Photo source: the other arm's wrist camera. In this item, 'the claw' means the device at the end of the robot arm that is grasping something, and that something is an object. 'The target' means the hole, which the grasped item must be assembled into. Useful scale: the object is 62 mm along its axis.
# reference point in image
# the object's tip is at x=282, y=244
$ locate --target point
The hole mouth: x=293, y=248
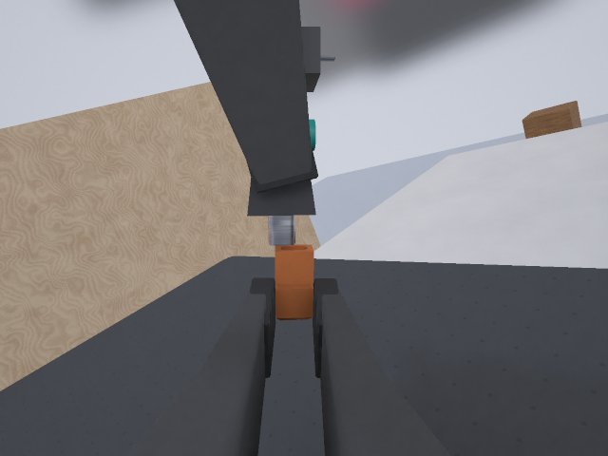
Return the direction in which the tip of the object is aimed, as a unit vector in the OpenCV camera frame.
[0.01, 0.99, 0.10]
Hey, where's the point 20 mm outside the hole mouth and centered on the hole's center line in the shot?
x=293, y=185
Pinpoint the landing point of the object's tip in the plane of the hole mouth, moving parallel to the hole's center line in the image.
x=282, y=248
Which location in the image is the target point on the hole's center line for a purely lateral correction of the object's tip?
x=293, y=244
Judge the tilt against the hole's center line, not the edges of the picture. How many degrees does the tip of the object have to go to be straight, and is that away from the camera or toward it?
8°, away from the camera
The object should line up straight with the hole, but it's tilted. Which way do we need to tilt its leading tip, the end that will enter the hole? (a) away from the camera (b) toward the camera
a
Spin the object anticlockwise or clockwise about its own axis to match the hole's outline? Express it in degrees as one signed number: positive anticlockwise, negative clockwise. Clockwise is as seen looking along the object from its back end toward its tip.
0
